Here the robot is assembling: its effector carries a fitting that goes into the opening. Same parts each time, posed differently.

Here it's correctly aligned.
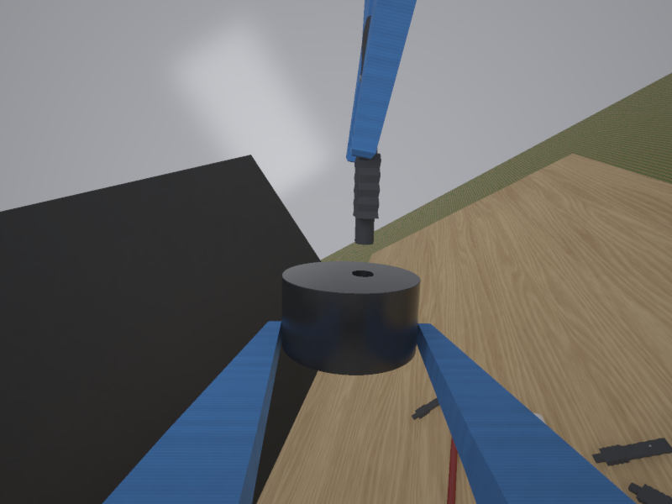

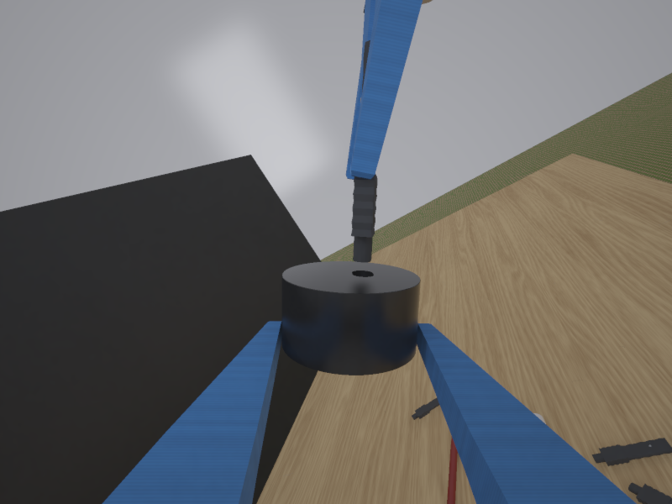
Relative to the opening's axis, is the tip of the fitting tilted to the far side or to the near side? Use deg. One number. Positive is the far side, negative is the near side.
-2
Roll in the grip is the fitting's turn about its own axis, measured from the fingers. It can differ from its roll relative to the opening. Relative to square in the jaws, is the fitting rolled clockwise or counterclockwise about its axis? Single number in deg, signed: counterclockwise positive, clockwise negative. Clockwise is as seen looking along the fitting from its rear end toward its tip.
-11
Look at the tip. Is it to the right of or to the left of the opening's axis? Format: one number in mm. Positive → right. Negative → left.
-0.2
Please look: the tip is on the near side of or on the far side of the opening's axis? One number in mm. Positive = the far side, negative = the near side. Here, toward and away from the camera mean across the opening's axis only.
0.0
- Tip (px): (362, 260)
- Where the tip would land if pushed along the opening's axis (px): (361, 273)
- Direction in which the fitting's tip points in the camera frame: [-0.04, 0.99, 0.12]
